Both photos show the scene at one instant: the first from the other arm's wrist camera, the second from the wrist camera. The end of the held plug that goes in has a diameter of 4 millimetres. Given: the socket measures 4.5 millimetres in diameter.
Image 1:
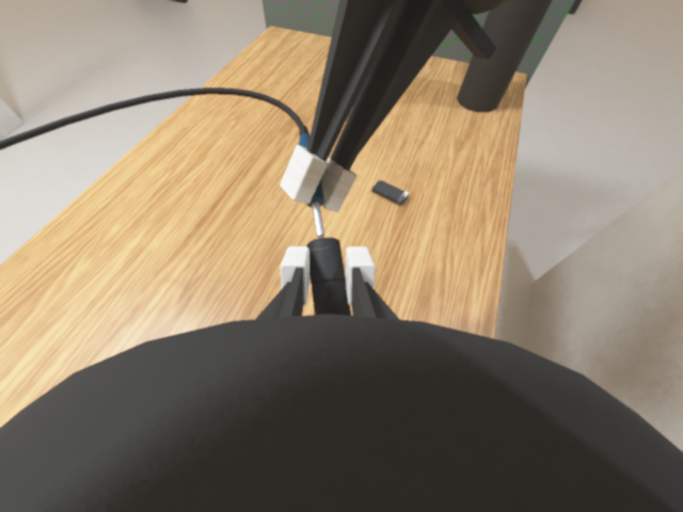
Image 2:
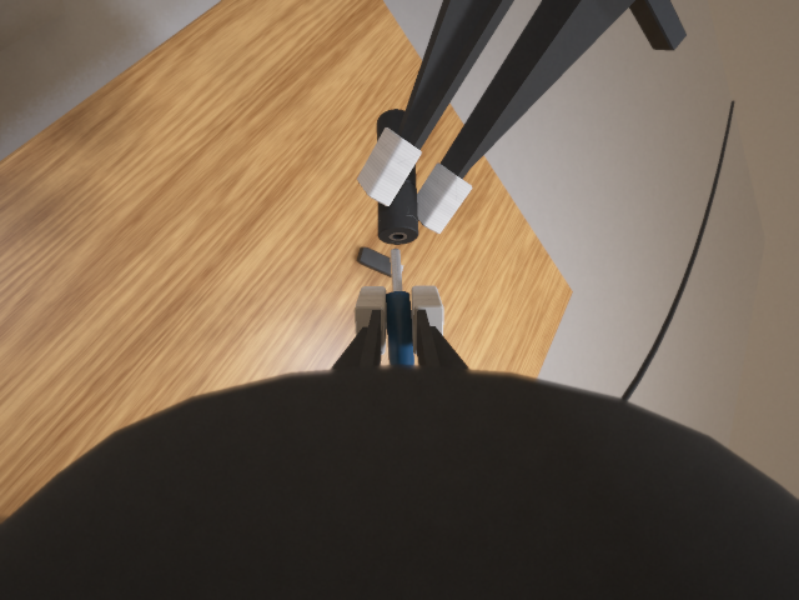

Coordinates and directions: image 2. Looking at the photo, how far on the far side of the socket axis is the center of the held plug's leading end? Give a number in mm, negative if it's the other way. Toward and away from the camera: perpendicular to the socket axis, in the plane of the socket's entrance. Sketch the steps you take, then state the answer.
Image 2: tip at (394, 249), socket at (398, 236)
Image 1: tip at (321, 237), socket at (323, 243)
Let g be the gap along the axis, d the offset away from image 2's camera, and s the offset to the right in image 2
s ≈ -1.4 mm
In image 2 it looks 5.0 mm out along the axis: 0.9 g + 0.44 d = 5.0
In image 1 it looks 3.1 mm out along the axis: 0.93 g - 0.27 d + 0.24 s = 3.1
Solving: g = 4.4 mm, d = 2.4 mm
=> 2.4

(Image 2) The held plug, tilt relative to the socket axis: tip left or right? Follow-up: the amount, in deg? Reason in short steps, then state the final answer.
Tip at (394, 249)
30 mm back along its center line: (399, 326)
If it were straight, that would be at (396, 326)
The difference has a component of 2.7 px right
At about 2.77 px/mm, that's 2.7 / 2.77 = 1.0 mm
Its rear end leans asin(1.0 / 30) = 2° that way, so its tip points left
=> 2 deg left

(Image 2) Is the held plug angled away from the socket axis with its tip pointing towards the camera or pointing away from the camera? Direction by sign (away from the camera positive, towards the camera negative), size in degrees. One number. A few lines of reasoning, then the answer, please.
If it were straight, the held plug would be seen about 66° from end-on
It's seen about 66° from end-on
Its rear end leans 66 - 66 = 0°
=> 0

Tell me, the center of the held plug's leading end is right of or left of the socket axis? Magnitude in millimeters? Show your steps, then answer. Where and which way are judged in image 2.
Tip at (394, 249), socket at (398, 236)
Gap along the axis ≈ 4.4 mm
Pushed straight in, it lands at (394, 239)
Its miss has a component of 3.6 px left
Scale that way ≈ 2.61 px/mm
Offset = 3.6 / 2.61 = 1.4 mm
=> 1.4 mm left
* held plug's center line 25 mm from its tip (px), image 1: (313, 190)
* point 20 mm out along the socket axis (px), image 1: (317, 205)
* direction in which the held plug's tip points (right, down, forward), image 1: [0.16, 0.94, -0.29]
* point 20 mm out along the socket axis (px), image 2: (399, 286)
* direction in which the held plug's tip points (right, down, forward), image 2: [-0.05, -0.96, 0.26]
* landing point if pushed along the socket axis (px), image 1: (322, 245)
